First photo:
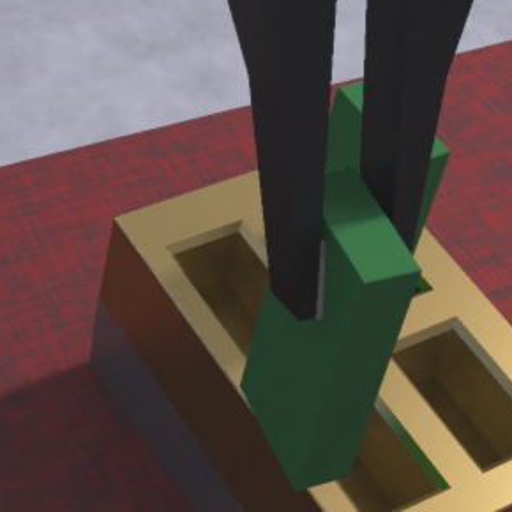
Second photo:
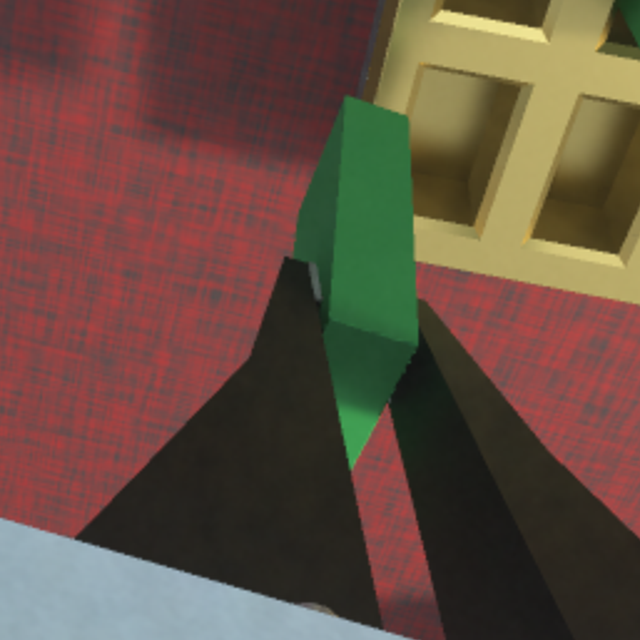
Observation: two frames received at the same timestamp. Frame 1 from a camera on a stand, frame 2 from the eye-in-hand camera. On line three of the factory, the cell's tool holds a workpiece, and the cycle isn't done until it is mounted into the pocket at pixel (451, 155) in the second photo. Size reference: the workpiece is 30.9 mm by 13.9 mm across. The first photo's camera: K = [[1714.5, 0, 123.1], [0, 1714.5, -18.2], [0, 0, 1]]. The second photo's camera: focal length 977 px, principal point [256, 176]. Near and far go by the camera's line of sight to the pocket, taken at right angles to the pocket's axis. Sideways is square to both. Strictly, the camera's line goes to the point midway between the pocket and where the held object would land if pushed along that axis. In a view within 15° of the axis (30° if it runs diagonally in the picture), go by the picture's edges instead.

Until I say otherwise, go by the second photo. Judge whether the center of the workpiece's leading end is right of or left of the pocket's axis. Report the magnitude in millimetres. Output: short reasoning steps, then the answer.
Tip at [351, 164], pocket at [451, 155]
Gap along the axis ≈ 14.6 mm
Pushed straight in, it lands at [353, 132]
Its miss has a component of 96.7 px left
Scale that way ≈ 4.42 px/mm
Offset = 96.7 / 4.42 = 21.9 mm
Answer: 21.9 mm left
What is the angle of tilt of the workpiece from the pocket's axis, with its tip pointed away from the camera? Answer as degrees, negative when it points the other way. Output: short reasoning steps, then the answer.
Tip at [351, 164]
50 mm back along its center line: [343, 312]
If it were straight, that would be at [342, 313]
The difference has a component of 1.5 px towards the camera
At about 4.53 px/mm, that's 1.5 / 4.53 = 0.3 mm
Its tail end leans asin(0.3 / 50) = 0° that way
Answer: 0
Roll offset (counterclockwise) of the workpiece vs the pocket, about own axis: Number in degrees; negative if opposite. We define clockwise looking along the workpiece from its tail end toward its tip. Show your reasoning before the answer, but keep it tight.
Across its tip, its midline runs from [321, 154] to [381, 174]
Matched to the pocket, that would run from [320, 158] to [383, 171]
So it's rolled about 8° clockwise
Answer: -8
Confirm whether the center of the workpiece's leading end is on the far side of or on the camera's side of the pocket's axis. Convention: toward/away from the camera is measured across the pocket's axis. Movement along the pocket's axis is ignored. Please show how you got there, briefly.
The second photo: tip at [351, 164], pocket at [451, 155]
The first photo: tip at [292, 431], pocket at [359, 438]
Let g be the gap along the axis, d the offset away from the second photo's camera, and s the offset to the right in the second photo
s ≈ -21.9 mm
In the second photo it looks -0.3 mm out along the axis: 0.51 g + 0.86 d + 0.08 s = -0.3
In the first photo it looks -4.3 mm out along the axis: 0.63 g - 0.31 d + 0.71 s = -4.3
Solving: g = 14.5 mm, d = -6.9 mm
Answer: Camera's side
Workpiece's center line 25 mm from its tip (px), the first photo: [313, 364]
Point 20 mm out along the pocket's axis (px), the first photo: [377, 388]
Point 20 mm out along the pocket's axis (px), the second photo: [456, 203]
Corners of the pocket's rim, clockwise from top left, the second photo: [425, 71], [522, 90], [474, 231], [385, 214]
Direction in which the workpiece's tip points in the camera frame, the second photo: [0.11, -0.52, 0.85]
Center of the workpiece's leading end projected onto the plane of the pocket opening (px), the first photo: [280, 468]
